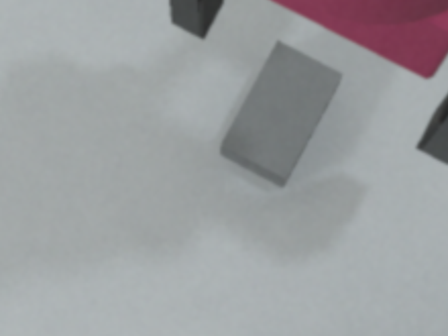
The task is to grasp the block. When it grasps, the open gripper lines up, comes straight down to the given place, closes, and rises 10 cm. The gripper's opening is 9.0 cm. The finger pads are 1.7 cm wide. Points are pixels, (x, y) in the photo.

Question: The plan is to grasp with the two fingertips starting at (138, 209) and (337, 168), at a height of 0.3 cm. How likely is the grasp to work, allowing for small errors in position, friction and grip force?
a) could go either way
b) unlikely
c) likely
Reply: b
